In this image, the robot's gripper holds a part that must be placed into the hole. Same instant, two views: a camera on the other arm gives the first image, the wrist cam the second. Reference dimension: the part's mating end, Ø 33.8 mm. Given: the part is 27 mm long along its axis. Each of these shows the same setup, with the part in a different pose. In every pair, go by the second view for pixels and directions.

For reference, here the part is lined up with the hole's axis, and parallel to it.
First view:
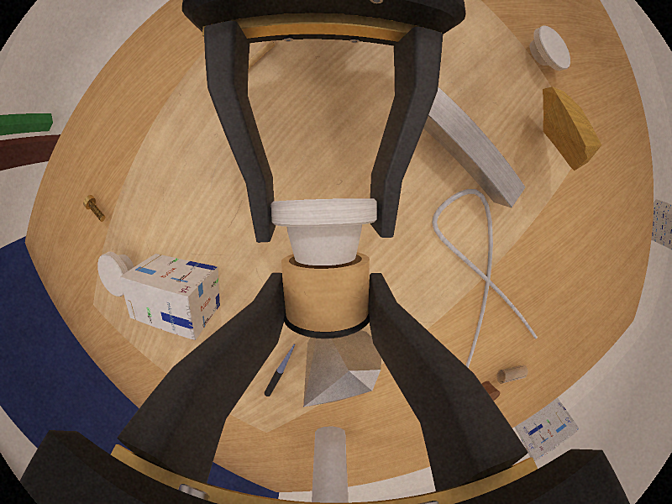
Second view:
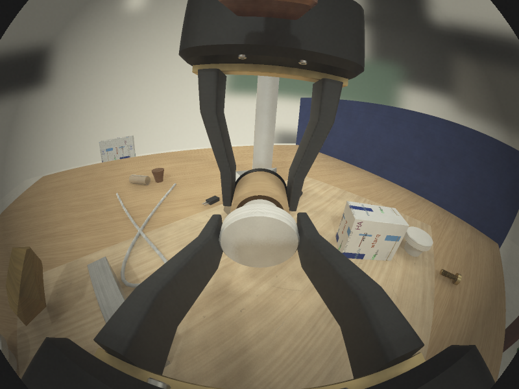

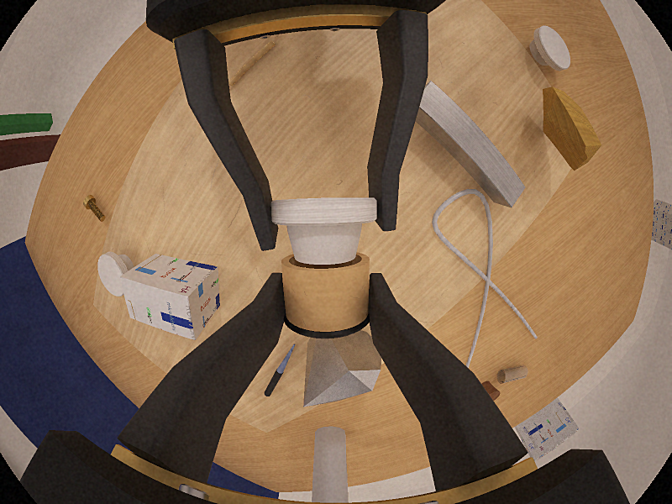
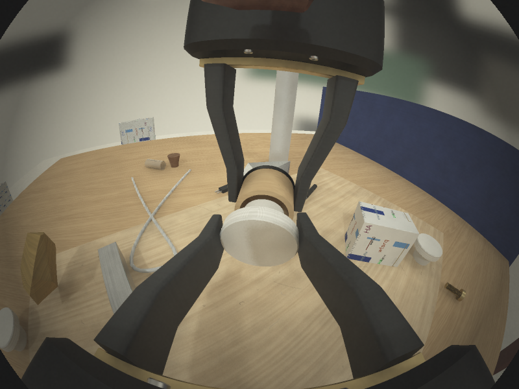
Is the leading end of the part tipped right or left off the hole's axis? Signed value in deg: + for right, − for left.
0
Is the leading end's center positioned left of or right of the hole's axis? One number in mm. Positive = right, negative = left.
0.1
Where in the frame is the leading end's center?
x=263, y=215
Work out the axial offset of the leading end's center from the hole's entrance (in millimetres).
0.9 mm

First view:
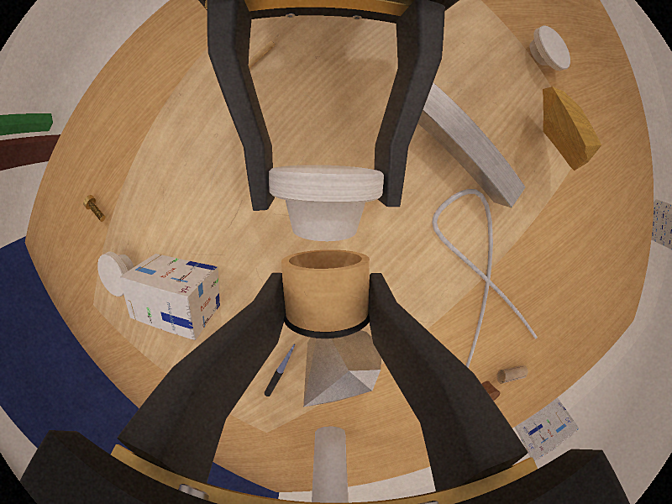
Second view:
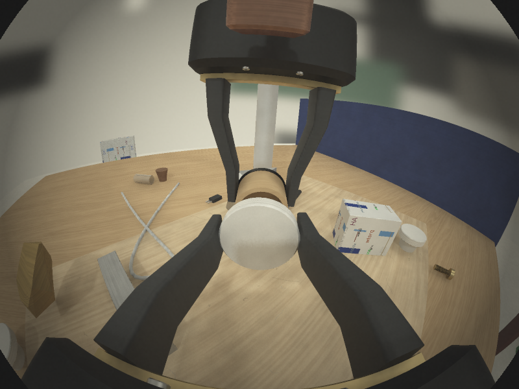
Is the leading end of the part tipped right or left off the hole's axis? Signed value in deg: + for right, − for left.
3
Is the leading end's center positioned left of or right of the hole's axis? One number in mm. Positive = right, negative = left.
0.0
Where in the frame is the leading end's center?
x=261, y=219
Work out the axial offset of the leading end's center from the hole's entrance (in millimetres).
14.0 mm

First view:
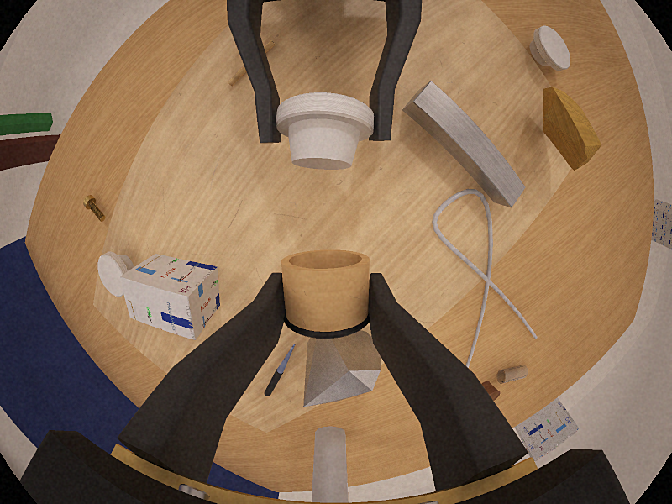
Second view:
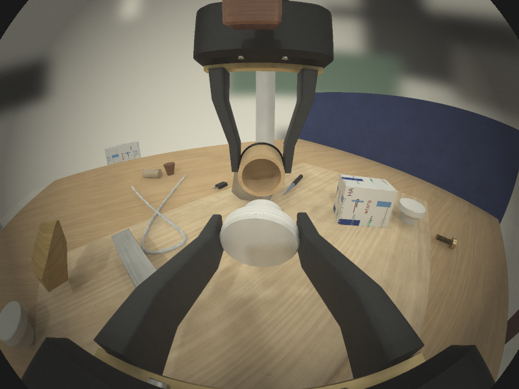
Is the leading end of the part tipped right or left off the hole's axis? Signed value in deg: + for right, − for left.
5
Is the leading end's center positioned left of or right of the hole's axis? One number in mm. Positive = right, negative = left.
0.9
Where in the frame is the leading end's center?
x=262, y=215
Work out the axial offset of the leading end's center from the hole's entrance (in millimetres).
44.4 mm

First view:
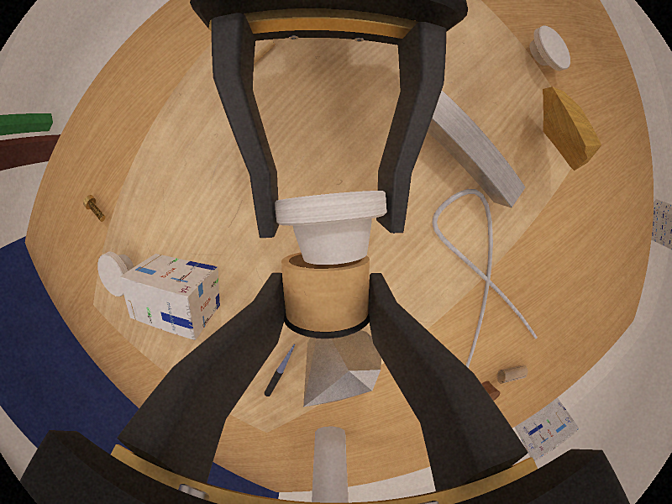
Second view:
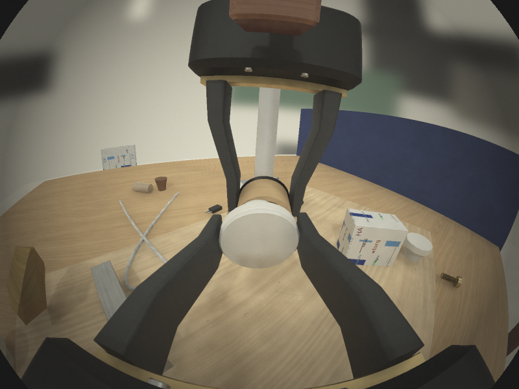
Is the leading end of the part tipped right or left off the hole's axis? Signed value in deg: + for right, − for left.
-4
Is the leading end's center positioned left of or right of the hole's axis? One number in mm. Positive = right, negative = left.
-4.4
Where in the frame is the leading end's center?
x=257, y=217
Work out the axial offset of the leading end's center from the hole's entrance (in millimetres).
2.5 mm
